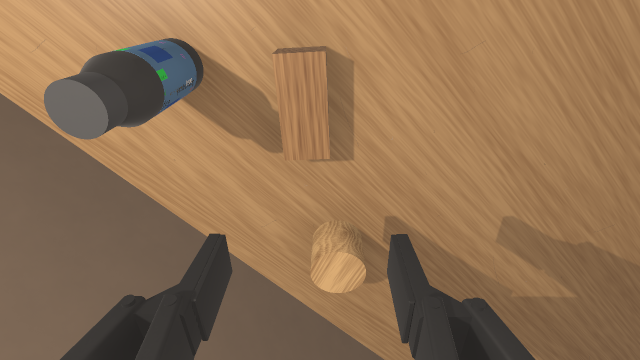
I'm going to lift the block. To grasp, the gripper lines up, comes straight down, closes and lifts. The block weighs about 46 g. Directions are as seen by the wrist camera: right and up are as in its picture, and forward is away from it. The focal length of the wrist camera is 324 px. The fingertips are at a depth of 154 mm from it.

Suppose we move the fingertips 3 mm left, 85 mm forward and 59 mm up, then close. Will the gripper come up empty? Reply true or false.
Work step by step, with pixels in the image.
Open fingertips: [257, 147] and [359, 146]
Their height above the table: 32 mm
Way in: clear.
Between the pads: nothing. They close 4 mm short of it.
Answer: true

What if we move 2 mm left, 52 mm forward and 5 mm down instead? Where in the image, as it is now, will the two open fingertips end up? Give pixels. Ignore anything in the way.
[248, 242] and [367, 243]

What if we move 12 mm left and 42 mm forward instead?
[228, 237] and [353, 237]

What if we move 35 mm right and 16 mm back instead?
[300, 261] and [479, 262]

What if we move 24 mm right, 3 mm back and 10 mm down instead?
[278, 276] and [441, 277]
